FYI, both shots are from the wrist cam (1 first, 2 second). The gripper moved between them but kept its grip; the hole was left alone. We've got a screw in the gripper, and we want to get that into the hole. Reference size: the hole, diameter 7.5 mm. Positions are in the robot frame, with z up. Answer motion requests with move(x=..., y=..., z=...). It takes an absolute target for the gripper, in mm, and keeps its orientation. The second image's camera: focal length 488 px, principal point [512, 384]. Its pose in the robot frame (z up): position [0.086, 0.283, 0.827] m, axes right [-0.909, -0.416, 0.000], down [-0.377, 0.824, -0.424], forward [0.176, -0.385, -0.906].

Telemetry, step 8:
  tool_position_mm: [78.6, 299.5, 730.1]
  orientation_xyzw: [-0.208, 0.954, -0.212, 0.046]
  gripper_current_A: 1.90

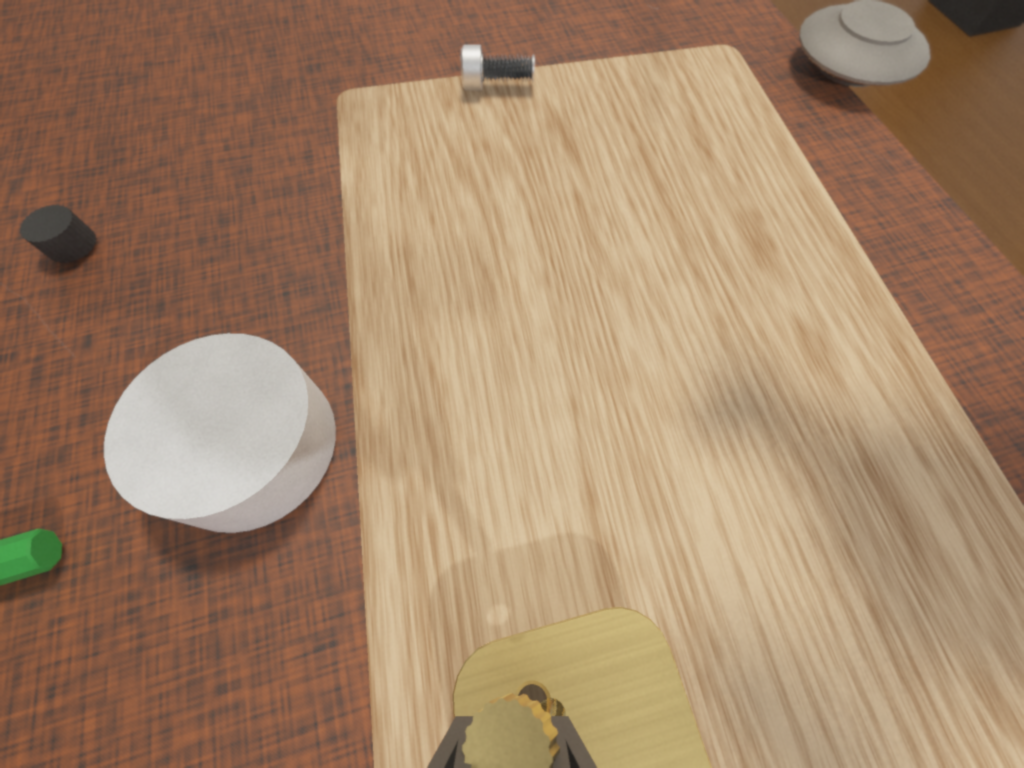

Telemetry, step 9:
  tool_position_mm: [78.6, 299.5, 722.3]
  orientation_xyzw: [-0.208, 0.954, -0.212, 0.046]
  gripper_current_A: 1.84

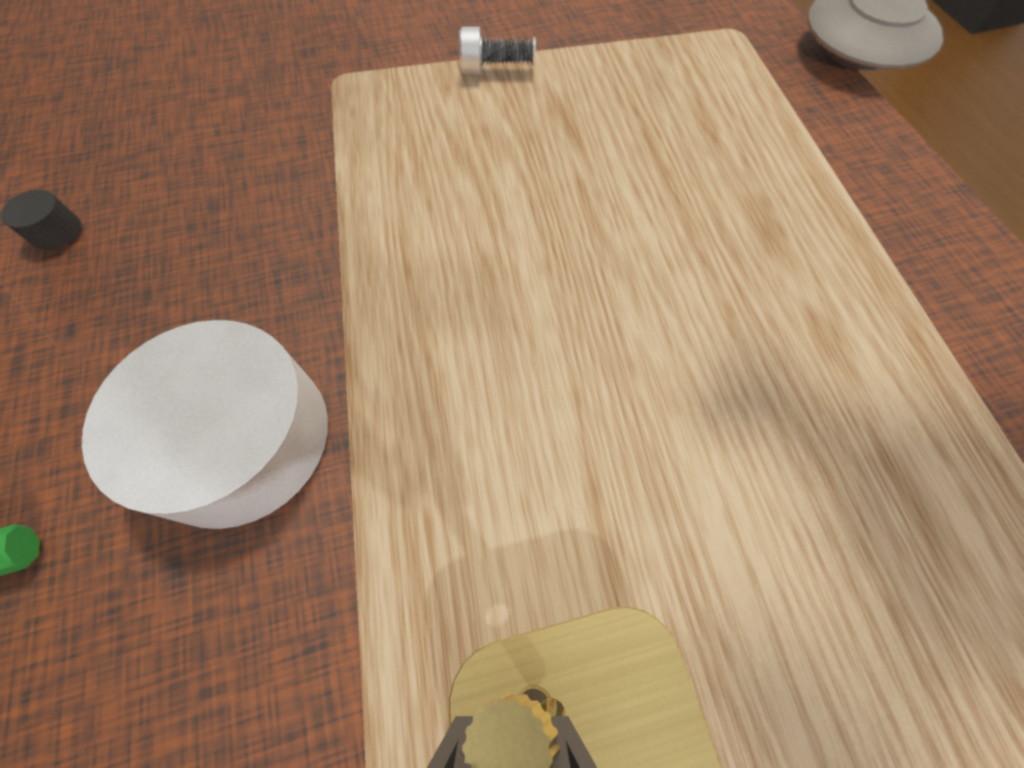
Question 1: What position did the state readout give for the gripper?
[78.6, 299.5, 722.3]

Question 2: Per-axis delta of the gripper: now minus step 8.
[0.0, 0.0, -7.8]
